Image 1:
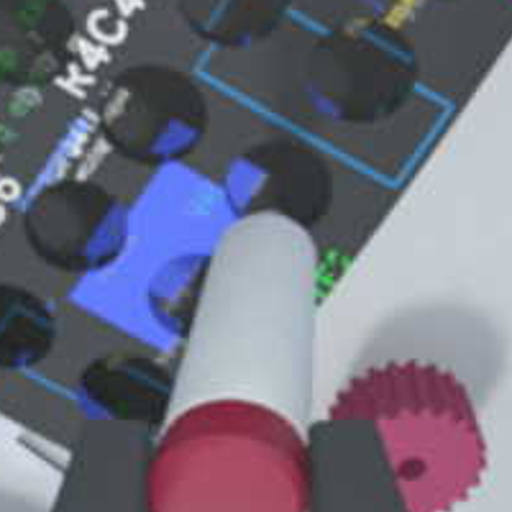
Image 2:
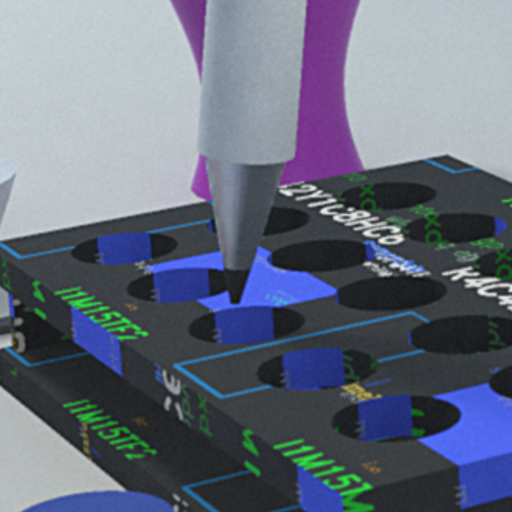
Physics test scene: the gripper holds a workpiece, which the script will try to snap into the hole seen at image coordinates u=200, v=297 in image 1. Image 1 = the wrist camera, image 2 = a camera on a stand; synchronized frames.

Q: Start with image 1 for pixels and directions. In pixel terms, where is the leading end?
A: [272, 210]
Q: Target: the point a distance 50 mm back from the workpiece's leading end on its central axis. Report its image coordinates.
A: [258, 305]
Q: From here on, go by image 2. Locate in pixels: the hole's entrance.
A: [182, 284]
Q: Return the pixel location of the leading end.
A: [234, 303]
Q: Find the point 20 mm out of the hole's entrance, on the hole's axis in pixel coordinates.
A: [175, 185]
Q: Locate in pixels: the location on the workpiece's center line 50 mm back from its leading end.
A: [253, 41]
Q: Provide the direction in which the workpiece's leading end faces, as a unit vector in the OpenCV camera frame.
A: [-0.09, 0.98, 0.16]
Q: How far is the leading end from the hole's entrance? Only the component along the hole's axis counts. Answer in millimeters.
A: 3 mm
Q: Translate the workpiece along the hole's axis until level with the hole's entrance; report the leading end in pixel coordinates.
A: [236, 320]
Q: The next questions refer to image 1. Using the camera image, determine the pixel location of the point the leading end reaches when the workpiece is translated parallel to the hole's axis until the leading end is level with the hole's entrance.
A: [272, 204]
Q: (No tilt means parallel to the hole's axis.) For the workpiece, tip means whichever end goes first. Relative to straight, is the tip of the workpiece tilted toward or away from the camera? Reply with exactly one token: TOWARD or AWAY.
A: AWAY
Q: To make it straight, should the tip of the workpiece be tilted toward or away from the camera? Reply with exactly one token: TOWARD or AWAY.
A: TOWARD
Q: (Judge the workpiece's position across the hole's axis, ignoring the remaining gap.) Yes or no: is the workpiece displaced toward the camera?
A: Yes
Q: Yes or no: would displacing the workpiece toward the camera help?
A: No
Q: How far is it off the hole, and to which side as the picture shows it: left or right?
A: 15 mm to the right
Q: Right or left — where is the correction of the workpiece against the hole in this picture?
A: Left
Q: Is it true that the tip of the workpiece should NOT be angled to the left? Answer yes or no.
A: no
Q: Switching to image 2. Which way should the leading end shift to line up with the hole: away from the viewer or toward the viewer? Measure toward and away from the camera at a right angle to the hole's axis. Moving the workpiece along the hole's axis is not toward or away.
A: Away
